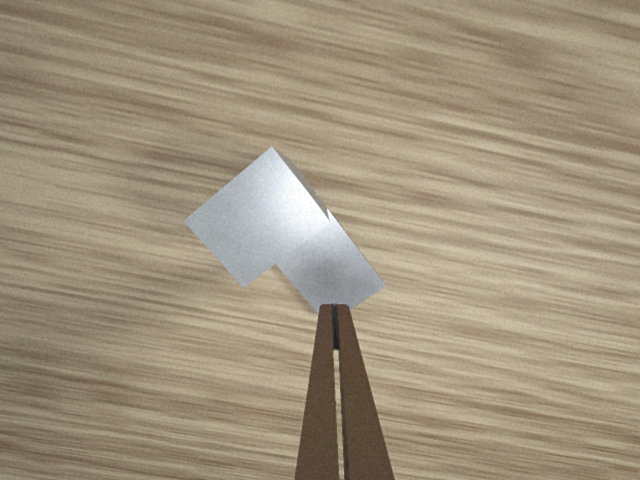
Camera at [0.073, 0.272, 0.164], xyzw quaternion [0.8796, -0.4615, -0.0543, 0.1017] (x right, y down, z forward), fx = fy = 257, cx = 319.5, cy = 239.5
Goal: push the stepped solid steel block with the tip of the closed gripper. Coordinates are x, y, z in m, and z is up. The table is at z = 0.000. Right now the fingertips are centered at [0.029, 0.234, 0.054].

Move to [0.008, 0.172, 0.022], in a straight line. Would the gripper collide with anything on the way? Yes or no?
No
